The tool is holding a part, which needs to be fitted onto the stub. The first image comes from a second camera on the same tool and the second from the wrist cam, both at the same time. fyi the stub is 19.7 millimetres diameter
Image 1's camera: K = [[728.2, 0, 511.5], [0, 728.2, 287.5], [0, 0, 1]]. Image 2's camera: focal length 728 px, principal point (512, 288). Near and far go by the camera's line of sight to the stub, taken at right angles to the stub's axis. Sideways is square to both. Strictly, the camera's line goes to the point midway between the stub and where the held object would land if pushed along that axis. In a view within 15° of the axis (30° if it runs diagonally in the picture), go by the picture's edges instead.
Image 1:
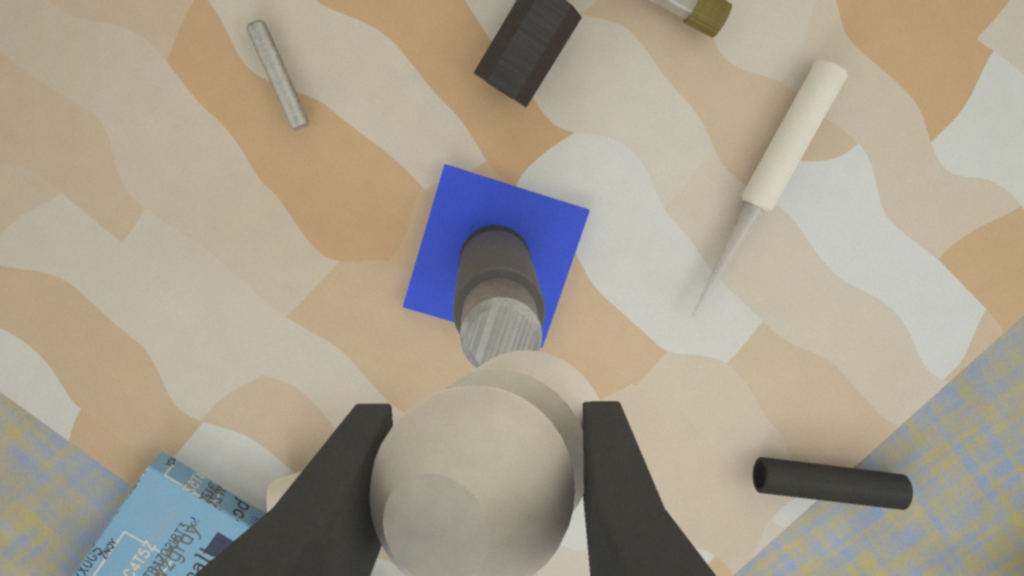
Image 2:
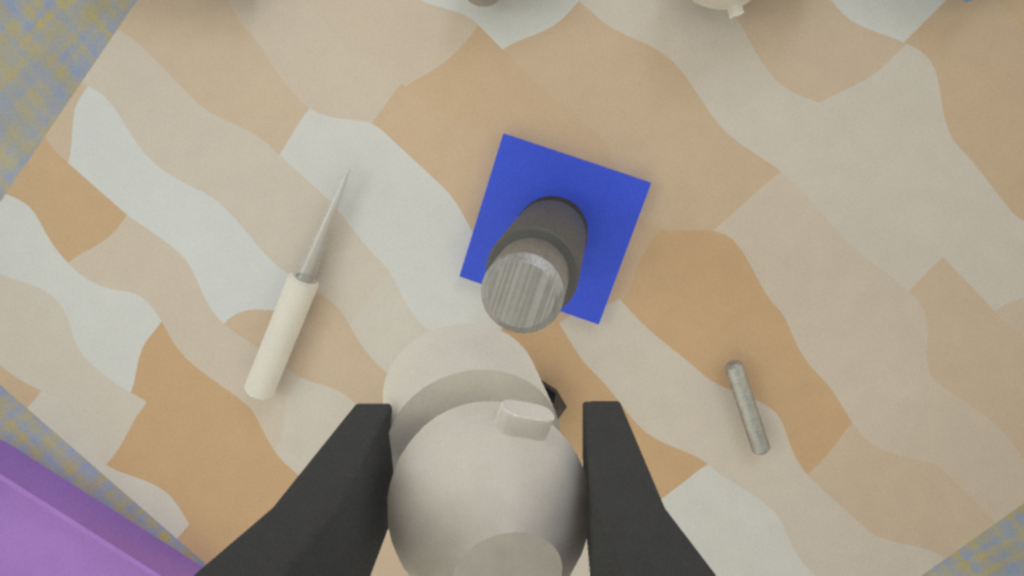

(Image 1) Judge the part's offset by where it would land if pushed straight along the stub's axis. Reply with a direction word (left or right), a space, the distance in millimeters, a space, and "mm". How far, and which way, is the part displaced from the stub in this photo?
right 4 mm

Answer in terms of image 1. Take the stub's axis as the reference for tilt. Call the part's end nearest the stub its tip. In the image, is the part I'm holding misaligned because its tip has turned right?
Yes

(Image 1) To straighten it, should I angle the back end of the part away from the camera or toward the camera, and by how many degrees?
Away from the camera, 11 degrees

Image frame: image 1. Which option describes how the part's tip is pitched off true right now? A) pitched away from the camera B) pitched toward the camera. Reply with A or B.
A

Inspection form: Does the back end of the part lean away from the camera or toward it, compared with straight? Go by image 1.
The back end leans 11° toward the camera.

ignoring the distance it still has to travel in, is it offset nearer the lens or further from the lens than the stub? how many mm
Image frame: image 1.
nearer the lens, 2 mm

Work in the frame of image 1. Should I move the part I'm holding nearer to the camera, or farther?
I should move it farther.

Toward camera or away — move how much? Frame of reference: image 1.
2 mm away from the camera.
